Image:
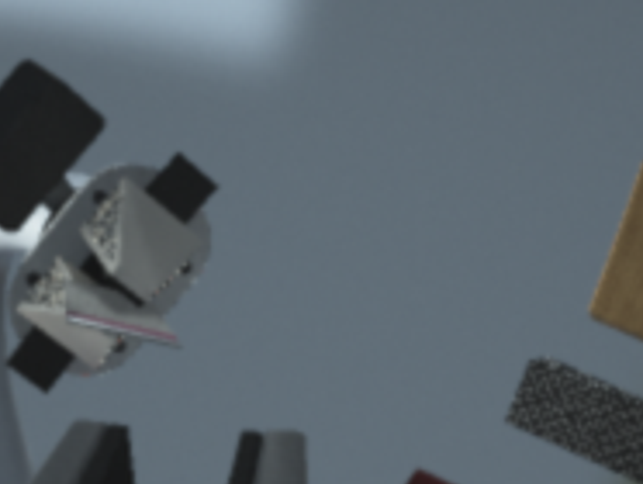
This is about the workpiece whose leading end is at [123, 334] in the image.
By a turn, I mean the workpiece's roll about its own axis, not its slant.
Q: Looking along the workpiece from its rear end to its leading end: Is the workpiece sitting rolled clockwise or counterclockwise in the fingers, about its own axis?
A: clockwise
